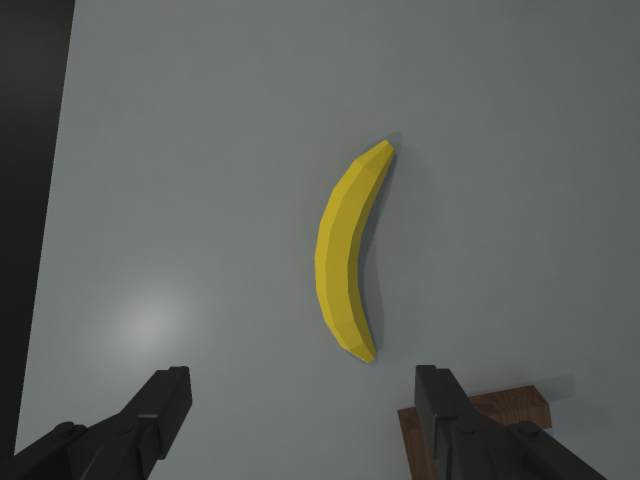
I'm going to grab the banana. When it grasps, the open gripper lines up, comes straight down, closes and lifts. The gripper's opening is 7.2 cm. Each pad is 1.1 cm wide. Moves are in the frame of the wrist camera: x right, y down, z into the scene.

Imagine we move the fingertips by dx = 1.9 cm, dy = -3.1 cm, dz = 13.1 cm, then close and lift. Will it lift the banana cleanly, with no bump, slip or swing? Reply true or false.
false
